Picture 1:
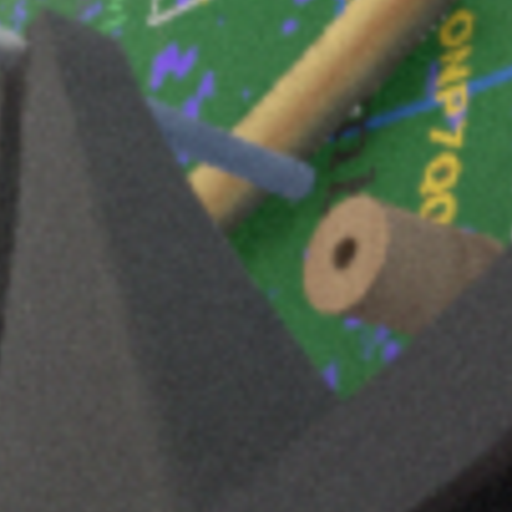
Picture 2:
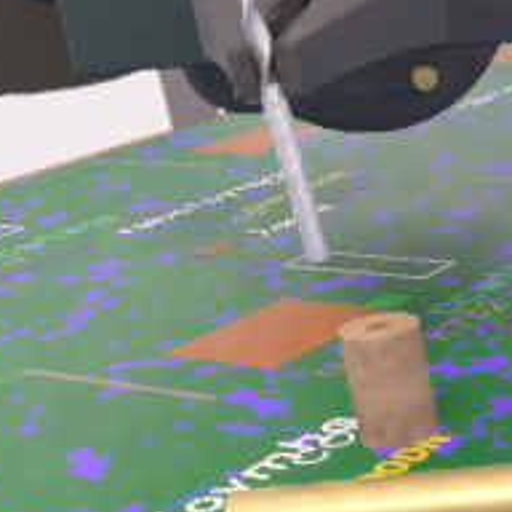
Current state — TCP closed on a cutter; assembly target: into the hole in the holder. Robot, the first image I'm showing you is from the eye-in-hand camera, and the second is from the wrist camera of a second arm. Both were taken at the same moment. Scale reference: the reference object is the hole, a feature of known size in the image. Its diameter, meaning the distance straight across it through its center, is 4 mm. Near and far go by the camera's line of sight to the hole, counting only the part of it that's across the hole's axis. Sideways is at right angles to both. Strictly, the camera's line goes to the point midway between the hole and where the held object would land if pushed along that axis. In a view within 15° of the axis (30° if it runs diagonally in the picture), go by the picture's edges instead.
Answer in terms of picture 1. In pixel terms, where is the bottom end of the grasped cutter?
[303, 183]
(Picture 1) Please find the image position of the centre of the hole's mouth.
[344, 253]
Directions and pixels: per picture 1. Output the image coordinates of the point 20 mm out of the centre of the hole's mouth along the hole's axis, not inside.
[188, 200]
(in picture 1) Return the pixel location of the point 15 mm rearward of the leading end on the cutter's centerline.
[185, 134]
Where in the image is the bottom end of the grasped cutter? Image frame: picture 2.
[319, 261]
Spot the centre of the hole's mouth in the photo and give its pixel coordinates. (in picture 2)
[378, 326]
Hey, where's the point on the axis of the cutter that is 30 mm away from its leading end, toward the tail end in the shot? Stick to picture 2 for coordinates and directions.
[265, 66]
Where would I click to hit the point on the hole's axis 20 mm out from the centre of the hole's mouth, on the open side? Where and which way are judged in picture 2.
[354, 204]
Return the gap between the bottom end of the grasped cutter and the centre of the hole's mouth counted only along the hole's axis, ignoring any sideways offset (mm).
11.5 mm
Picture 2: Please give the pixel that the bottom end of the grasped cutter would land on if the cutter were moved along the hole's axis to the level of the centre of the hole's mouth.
[334, 330]
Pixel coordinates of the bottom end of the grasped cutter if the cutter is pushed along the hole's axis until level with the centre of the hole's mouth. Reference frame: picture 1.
[390, 213]
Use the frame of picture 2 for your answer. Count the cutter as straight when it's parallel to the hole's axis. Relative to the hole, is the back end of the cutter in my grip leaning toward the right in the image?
No
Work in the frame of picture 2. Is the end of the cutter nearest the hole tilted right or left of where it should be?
right
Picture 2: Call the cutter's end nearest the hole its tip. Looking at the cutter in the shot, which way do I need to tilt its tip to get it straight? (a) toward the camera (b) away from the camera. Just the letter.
b
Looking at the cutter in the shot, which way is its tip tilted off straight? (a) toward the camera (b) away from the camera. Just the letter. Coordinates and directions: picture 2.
a
